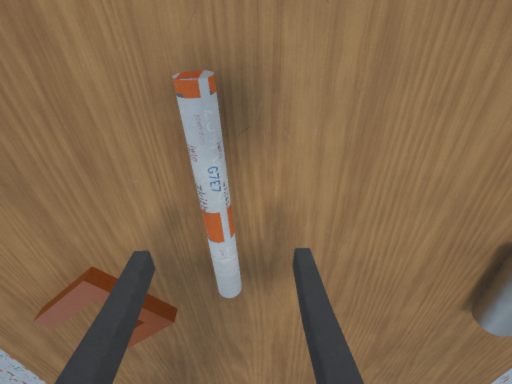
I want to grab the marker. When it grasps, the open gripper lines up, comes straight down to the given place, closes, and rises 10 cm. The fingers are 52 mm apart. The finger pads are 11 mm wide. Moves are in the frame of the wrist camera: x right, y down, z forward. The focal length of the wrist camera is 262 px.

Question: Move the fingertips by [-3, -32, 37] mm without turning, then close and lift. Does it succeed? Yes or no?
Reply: Yes

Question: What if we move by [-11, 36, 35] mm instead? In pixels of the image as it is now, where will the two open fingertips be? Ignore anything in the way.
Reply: [157, 314] and [261, 312]

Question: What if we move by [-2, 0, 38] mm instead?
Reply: [178, 241] and [279, 239]
